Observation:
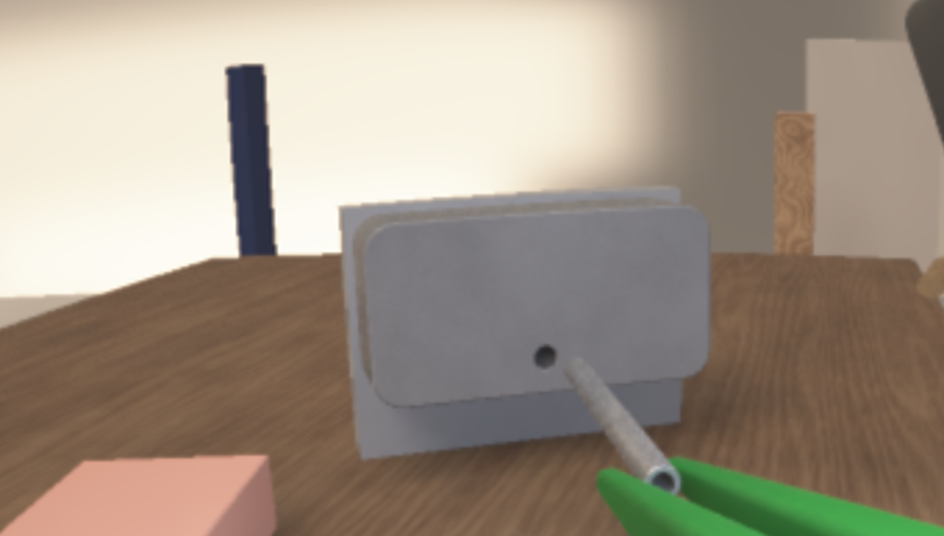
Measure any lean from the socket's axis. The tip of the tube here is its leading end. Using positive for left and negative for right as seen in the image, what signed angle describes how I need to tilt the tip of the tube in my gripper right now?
9°
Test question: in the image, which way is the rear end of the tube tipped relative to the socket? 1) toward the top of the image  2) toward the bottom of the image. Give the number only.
1
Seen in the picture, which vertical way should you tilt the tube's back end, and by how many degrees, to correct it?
Down, 3°
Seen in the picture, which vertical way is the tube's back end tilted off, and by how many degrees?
Up, 3°
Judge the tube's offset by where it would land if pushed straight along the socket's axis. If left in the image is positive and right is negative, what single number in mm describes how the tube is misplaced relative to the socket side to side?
-3.6 mm
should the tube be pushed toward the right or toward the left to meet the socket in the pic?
toward the left
